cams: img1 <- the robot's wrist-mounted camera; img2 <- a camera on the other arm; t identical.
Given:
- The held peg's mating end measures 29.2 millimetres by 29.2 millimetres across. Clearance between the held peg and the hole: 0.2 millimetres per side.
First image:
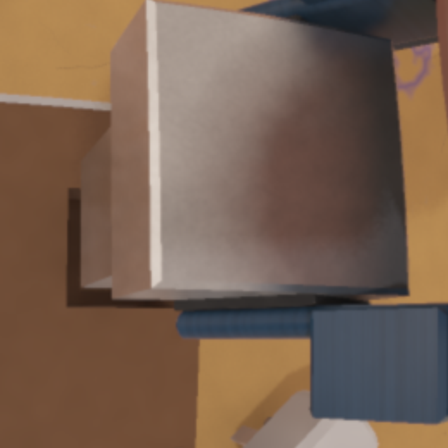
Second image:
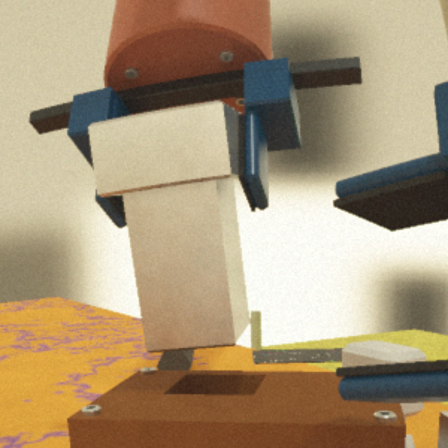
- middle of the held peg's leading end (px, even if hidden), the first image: (142, 226)
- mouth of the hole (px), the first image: (123, 249)
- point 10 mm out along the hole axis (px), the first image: (137, 247)
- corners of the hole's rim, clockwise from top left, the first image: (68, 187), (178, 194), (176, 308), (65, 307)
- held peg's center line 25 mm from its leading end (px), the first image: (177, 207)
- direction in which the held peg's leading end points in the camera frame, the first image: [-0.20, 0.00, 0.98]
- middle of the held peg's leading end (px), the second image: (201, 338)
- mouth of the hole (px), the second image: (217, 383)
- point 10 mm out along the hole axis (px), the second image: (216, 355)
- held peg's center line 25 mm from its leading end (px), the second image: (191, 265)
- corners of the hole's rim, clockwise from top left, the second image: (163, 394), (186, 374), (266, 375), (253, 395)
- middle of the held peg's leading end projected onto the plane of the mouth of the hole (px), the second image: (203, 384)
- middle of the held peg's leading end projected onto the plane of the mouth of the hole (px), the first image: (119, 230)
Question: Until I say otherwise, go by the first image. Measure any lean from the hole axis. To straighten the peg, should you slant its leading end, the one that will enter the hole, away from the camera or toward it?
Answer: toward
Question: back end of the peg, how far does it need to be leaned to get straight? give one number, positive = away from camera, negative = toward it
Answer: +4°
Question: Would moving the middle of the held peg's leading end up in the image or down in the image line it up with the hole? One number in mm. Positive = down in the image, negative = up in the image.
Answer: 4.8
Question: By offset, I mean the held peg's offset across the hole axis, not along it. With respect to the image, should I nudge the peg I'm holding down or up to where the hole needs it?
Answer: down
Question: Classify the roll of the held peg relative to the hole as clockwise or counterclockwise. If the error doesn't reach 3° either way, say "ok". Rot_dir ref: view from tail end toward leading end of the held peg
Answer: ok
